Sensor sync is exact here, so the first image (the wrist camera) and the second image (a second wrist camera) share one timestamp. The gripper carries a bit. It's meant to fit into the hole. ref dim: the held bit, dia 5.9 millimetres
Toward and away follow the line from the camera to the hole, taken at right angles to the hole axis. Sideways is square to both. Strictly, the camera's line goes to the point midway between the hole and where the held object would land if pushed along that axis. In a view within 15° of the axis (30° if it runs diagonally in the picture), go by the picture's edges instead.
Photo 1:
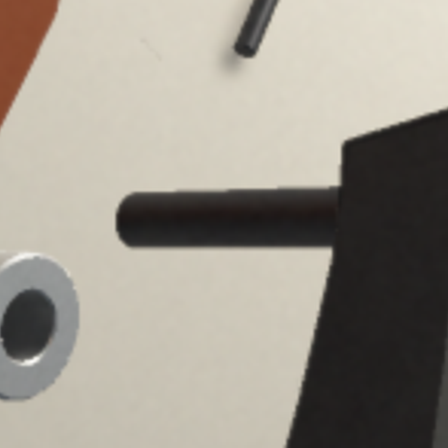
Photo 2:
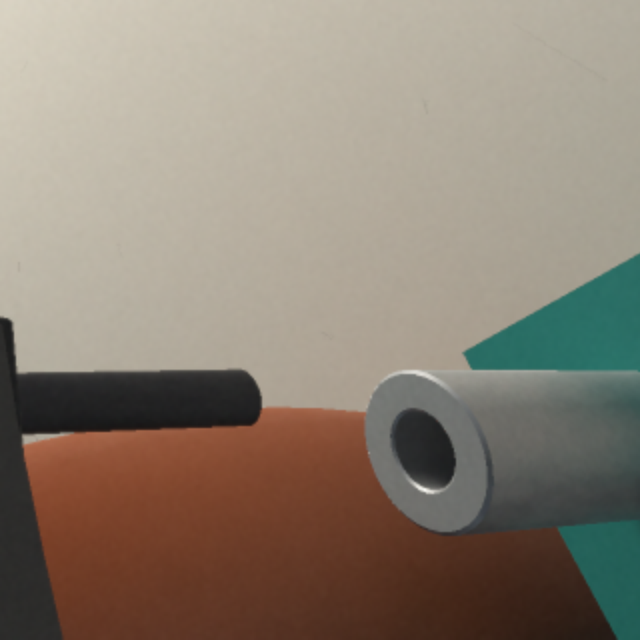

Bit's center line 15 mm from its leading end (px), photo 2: x=137, y=400
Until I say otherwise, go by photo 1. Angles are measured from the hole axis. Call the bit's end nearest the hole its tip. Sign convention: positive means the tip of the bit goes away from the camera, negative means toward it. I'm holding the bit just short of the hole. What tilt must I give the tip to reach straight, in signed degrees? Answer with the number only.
-2.4
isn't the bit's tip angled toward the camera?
no
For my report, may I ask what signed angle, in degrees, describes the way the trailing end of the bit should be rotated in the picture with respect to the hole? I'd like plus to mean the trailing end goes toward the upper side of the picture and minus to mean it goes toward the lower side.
-2.6°
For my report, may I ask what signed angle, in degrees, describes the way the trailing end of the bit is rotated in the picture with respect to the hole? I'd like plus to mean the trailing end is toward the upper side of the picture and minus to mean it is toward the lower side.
+2.6°
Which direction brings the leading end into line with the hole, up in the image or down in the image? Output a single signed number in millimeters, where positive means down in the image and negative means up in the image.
11.9
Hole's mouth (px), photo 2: x=422, y=450
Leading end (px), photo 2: x=248, y=397
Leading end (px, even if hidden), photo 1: x=131, y=220
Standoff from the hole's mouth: 13.7 mm
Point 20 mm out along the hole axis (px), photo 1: x=169, y=340
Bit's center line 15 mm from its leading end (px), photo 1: x=240, y=218
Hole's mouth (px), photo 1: x=29, y=326
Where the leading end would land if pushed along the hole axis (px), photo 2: x=336, y=396
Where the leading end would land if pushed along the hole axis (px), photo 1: x=37, y=215
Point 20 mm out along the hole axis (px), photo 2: x=282, y=455
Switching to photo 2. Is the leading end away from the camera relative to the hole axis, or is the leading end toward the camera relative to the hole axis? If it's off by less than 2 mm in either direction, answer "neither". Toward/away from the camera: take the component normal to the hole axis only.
Away
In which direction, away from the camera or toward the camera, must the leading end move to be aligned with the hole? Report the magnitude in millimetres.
Toward, 10.6 mm
